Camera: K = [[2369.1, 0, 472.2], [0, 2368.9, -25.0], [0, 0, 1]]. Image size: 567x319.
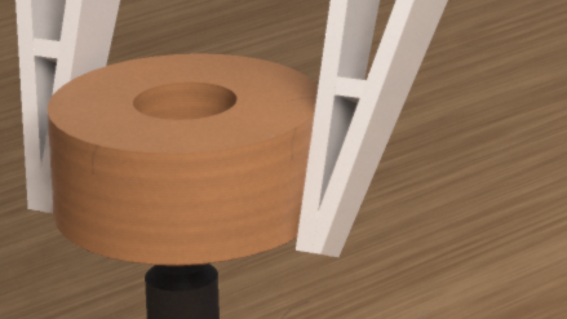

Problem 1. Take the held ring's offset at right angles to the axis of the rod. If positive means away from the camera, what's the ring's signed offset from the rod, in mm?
-3.5 mm
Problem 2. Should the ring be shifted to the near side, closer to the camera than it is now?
No
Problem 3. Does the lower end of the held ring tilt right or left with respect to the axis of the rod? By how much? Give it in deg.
0°
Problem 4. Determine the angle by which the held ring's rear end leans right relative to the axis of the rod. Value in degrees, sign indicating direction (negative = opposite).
0
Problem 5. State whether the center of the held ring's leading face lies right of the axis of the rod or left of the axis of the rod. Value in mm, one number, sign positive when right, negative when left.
1.8
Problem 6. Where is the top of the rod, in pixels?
[181, 264]
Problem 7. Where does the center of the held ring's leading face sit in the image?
[189, 208]
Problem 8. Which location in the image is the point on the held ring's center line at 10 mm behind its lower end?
[187, 152]
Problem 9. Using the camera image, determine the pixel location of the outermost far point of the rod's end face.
[180, 254]
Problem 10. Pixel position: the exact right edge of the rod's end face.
[205, 263]
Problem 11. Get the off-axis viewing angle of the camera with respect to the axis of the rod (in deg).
65
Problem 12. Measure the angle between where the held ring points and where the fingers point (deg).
28
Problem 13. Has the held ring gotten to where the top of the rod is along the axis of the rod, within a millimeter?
no
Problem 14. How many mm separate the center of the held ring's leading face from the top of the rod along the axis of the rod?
11.7 mm
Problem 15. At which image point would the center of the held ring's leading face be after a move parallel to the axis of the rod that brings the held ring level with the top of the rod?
[192, 272]
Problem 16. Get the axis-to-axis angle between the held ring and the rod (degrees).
0
